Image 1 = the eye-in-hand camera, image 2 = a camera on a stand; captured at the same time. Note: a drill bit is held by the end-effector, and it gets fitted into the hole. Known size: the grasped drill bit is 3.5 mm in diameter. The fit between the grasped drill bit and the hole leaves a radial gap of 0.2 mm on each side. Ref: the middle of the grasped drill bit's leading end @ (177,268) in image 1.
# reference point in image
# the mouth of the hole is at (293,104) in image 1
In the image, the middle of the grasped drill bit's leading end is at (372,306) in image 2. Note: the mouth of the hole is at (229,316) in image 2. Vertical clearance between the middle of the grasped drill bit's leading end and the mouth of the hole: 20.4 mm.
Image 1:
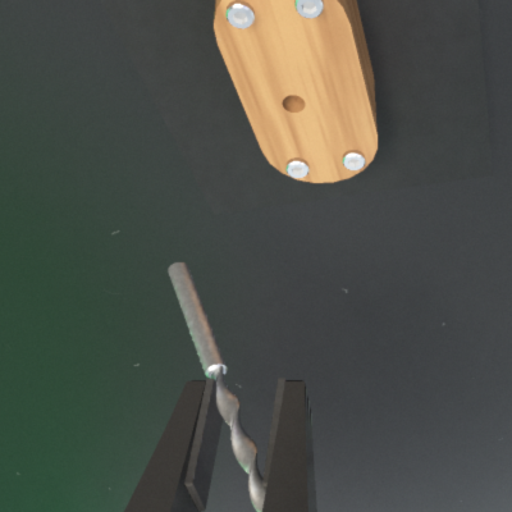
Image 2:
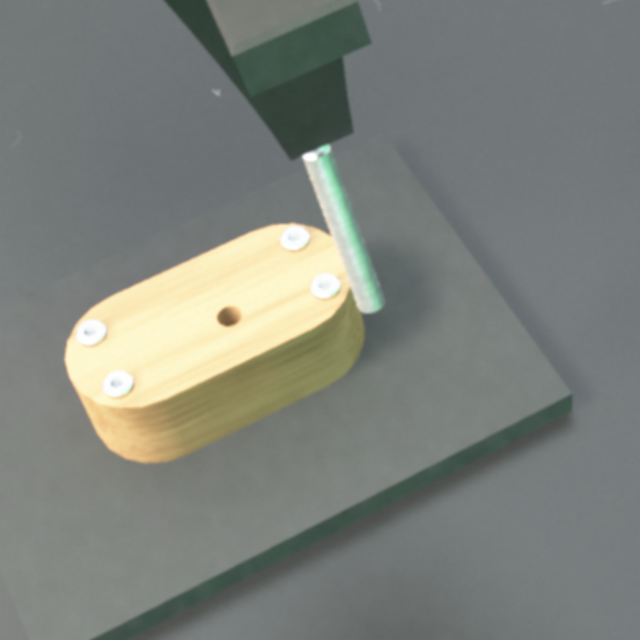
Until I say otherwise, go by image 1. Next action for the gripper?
Swing the drill bit's rear end 18° left and 8° to the far side, pivoting on its leading end. Shift the drill bit 18 mm right and 22 mm to the near side. Then guide it straight in.
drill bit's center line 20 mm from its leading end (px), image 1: (209,353)
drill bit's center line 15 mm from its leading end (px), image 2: (338,211)
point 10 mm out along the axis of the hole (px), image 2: (215,274)
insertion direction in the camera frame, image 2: [0.06, 0.57, 0.82]
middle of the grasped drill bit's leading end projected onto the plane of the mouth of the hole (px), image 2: (390,392)
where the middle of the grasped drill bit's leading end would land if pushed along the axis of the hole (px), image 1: (185,180)
